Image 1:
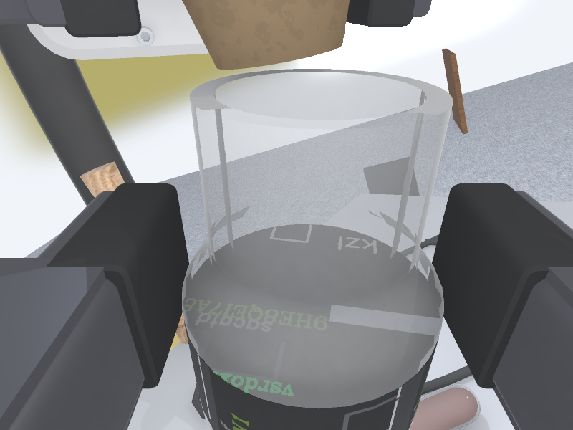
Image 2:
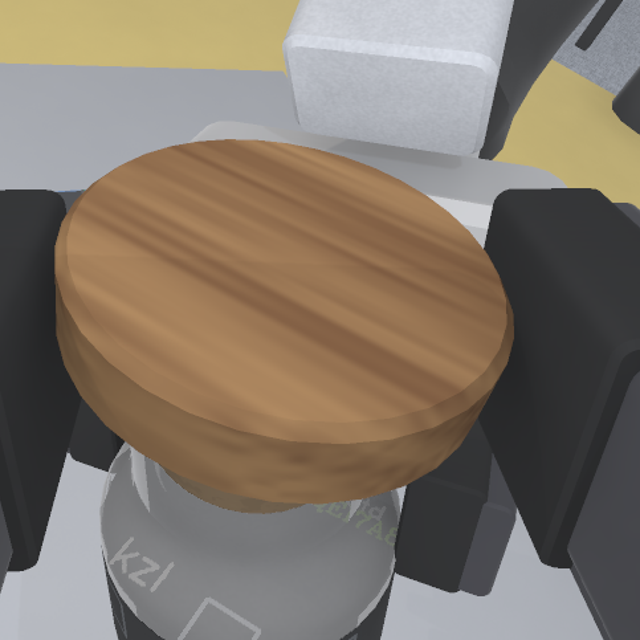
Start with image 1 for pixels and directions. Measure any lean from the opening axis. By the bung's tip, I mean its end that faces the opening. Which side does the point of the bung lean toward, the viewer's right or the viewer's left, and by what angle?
The viewer's right, 9°

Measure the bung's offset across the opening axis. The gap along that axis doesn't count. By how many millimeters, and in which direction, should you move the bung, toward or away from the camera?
17.5 mm toward the camera

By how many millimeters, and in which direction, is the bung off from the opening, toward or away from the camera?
17.5 mm away from the camera

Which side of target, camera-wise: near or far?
Far.

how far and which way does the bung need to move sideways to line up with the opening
6.5 mm right
